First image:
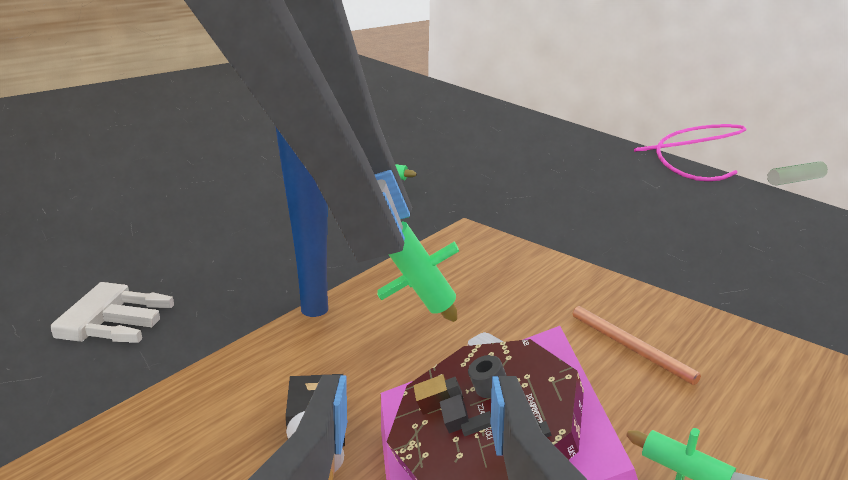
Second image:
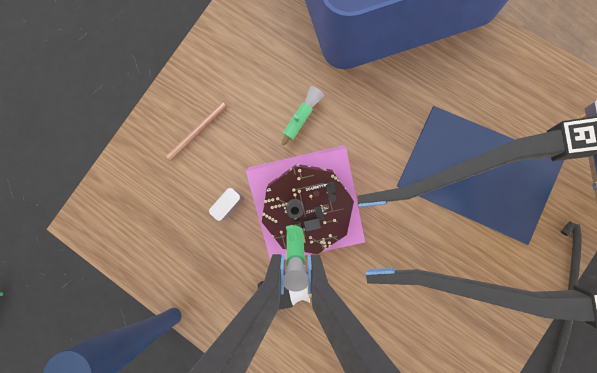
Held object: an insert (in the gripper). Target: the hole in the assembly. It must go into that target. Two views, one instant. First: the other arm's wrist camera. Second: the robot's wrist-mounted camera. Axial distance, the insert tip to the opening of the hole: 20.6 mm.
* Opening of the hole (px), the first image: (484, 366)
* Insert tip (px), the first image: (454, 319)
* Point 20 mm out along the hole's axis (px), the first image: (464, 318)
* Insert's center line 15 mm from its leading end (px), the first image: (429, 284)
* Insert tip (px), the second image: (294, 226)
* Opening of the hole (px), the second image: (294, 210)
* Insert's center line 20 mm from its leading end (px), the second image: (295, 245)
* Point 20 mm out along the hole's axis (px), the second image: (294, 221)
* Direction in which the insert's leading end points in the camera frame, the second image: [-0.02, -0.42, 0.91]
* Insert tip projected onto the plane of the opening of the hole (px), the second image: (295, 214)
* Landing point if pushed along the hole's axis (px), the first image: (475, 368)
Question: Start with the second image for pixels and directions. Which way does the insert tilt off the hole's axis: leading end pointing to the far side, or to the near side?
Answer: Near side
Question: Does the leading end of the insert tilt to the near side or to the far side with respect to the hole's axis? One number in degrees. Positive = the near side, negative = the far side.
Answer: +11
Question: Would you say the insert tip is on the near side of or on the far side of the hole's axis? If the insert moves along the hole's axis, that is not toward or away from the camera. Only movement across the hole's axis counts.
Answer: Far side
